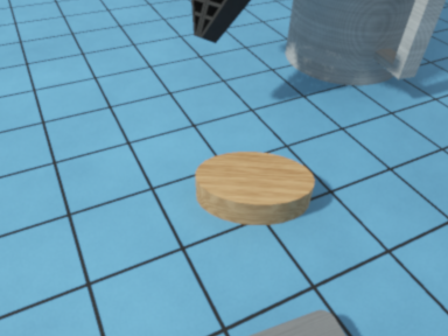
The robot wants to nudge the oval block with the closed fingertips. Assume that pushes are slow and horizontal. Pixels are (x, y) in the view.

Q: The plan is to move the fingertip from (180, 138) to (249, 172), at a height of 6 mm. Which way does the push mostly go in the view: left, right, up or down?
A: right

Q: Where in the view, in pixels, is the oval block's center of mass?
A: (253, 186)

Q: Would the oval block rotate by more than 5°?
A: Yes.
